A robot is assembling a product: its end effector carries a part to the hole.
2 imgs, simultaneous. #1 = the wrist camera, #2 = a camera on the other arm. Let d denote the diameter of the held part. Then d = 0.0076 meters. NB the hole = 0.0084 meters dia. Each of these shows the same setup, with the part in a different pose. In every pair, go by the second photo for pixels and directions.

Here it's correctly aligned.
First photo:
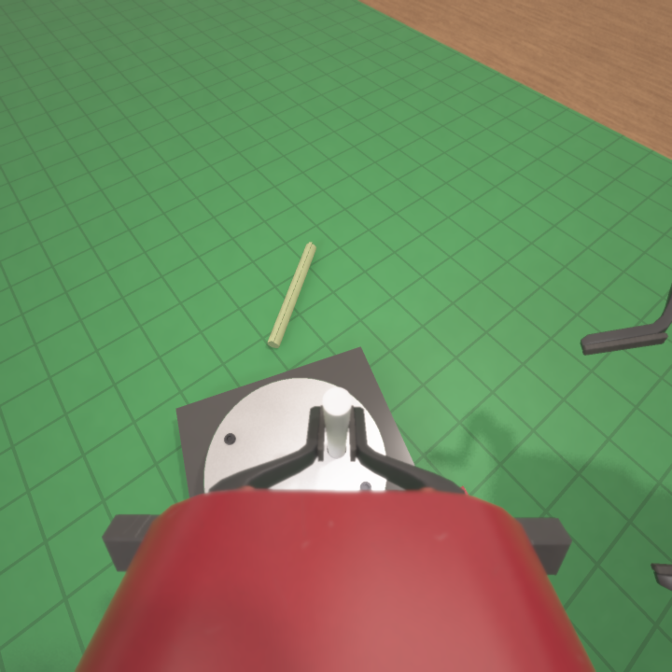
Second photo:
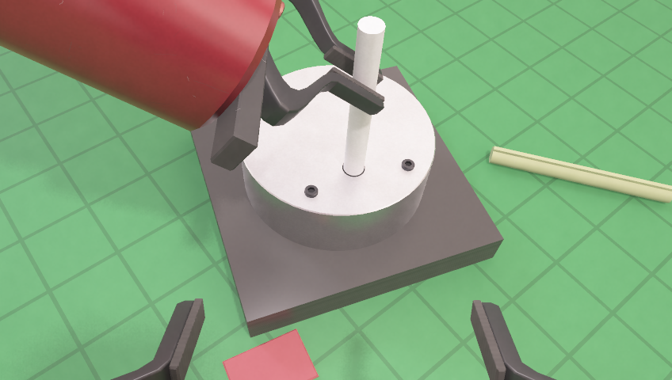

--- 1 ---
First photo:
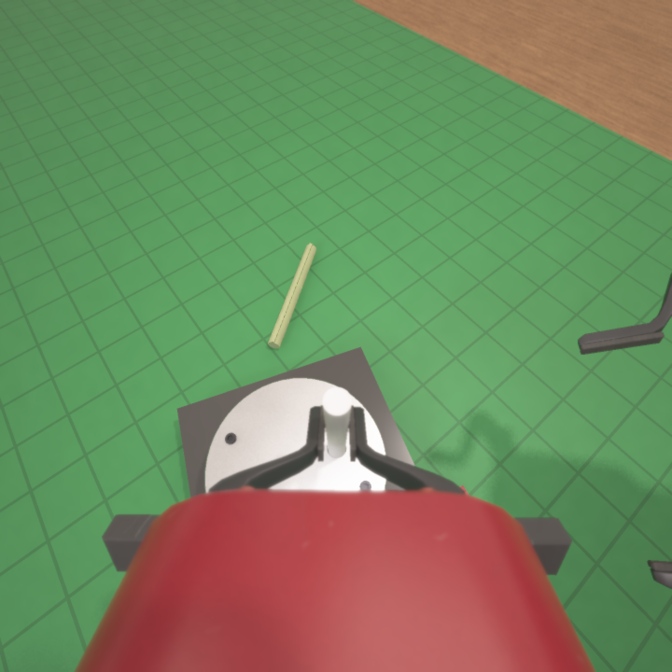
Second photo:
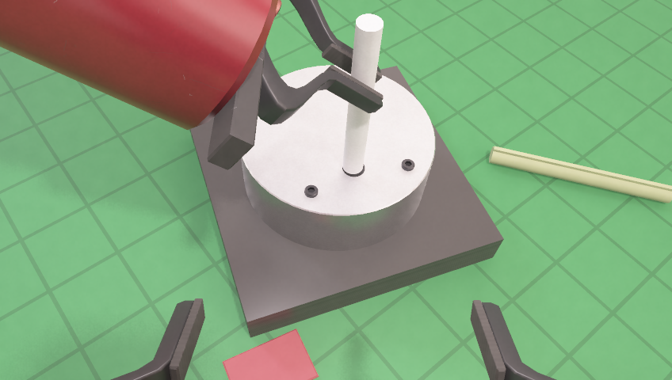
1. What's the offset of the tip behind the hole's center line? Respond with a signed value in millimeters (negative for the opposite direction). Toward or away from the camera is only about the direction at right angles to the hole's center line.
0
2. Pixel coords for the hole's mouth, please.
(353, 167)
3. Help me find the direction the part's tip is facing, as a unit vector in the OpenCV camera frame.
[-0.05, 0.57, 0.82]
